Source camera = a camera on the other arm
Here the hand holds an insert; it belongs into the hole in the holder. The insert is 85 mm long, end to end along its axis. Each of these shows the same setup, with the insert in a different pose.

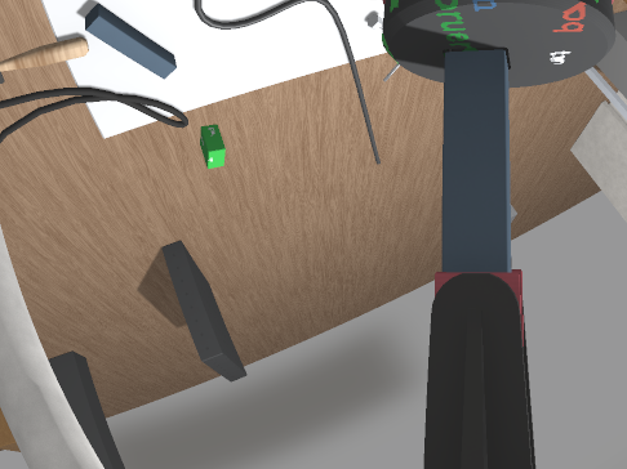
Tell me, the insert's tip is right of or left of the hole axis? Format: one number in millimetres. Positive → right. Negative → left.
0.0
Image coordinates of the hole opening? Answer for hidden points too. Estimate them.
[477, 60]
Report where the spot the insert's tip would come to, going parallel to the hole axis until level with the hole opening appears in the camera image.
[477, 60]

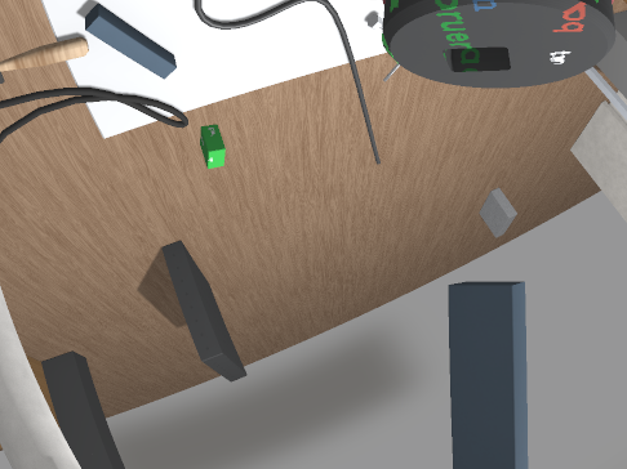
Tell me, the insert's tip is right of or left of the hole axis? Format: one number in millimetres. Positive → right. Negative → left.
2.4
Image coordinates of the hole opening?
[477, 60]
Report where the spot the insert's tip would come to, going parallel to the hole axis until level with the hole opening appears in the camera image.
[486, 58]
